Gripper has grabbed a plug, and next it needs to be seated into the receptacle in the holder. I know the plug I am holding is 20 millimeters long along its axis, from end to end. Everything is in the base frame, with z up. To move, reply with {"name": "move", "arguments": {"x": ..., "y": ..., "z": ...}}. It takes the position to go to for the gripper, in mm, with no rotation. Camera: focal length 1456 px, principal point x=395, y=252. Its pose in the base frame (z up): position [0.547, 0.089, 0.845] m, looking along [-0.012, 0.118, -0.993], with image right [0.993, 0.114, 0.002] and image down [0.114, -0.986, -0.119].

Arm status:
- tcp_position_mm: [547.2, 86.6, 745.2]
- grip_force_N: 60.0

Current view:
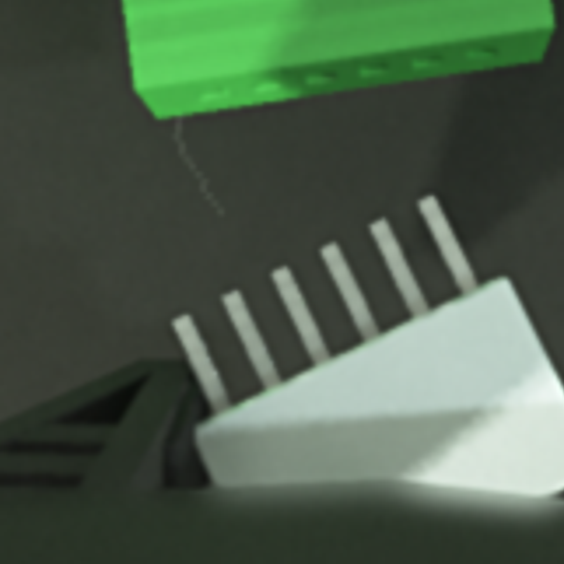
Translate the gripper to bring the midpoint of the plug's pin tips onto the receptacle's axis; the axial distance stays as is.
{"name": "move", "arguments": {"x": 551.6, "y": 87.8, "z": 747.3}}

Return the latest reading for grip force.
60.0 N
